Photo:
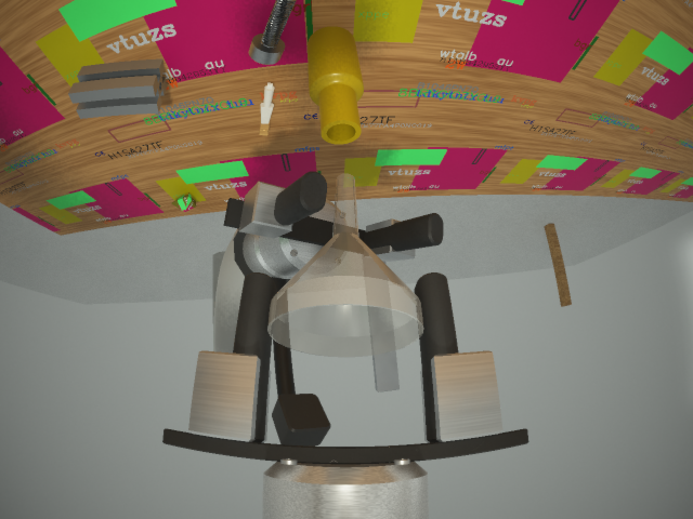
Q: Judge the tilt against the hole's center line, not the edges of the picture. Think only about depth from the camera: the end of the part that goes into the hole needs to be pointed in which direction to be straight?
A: Toward the camera

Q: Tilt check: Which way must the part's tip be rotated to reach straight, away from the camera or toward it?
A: The tip must be rotated 18° toward the camera.

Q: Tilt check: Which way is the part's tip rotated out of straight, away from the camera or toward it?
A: The tip is rotated 18° away from the camera.

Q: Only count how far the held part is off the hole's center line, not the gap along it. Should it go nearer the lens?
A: Yes

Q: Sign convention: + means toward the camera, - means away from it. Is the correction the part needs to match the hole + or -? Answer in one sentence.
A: The correction is +.

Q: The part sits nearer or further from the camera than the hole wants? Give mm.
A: Further, 4.7 mm.

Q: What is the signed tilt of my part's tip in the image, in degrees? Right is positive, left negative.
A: 4°

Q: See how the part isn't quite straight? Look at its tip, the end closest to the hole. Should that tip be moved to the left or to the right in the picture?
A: Left
